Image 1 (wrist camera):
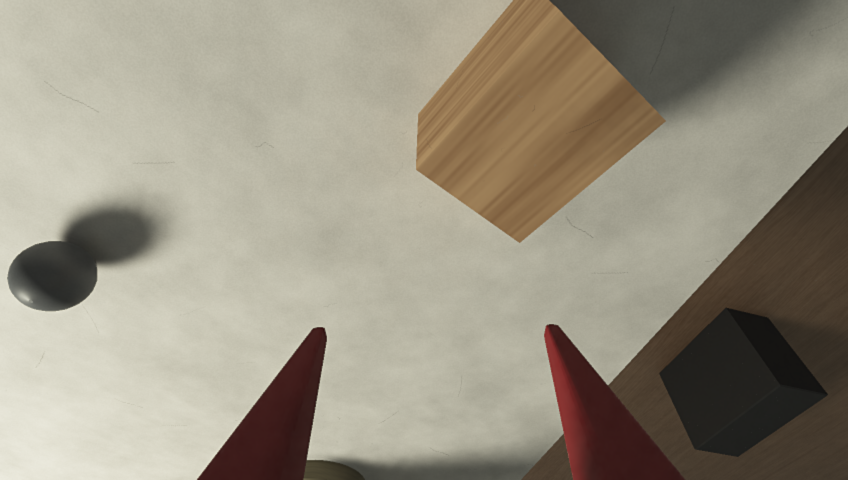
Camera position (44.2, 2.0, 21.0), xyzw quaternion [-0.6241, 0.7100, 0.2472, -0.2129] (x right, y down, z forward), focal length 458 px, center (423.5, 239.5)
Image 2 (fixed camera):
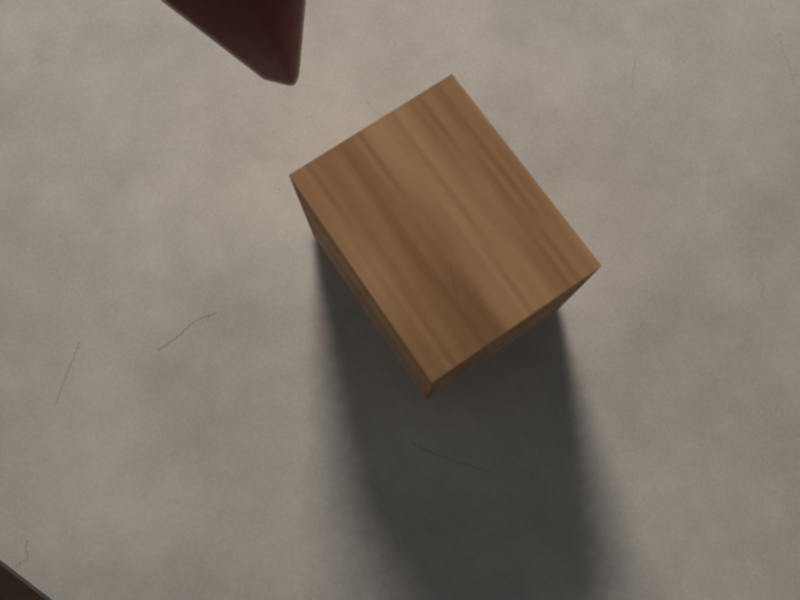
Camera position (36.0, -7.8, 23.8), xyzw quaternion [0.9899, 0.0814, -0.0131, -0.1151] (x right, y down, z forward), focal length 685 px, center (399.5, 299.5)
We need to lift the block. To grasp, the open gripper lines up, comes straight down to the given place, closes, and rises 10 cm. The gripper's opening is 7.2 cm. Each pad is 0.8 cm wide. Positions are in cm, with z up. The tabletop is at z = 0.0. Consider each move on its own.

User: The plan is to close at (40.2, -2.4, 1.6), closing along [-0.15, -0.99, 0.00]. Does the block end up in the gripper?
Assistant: No.

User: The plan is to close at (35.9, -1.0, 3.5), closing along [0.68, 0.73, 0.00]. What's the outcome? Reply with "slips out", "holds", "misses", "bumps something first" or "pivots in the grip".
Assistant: holds

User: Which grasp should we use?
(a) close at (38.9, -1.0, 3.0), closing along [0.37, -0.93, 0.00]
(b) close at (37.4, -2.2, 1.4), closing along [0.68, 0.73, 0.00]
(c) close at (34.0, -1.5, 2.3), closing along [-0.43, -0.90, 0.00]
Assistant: (b)

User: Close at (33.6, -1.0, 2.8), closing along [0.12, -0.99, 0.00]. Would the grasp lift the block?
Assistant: No

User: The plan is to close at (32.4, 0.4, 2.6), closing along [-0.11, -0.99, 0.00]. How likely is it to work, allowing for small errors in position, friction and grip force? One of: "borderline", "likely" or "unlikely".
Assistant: unlikely

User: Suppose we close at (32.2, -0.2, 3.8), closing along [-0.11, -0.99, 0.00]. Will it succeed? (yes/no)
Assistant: no
